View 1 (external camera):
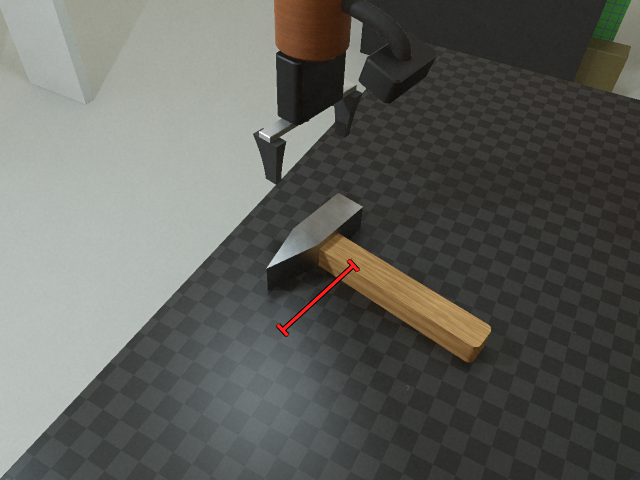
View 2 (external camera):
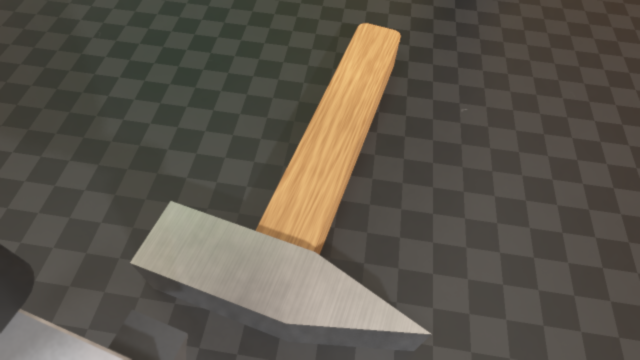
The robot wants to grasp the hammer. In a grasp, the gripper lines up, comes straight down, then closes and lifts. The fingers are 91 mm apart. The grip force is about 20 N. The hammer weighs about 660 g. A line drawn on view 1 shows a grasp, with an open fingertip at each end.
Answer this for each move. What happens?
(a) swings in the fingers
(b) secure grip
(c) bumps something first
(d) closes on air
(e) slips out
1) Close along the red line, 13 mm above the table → c
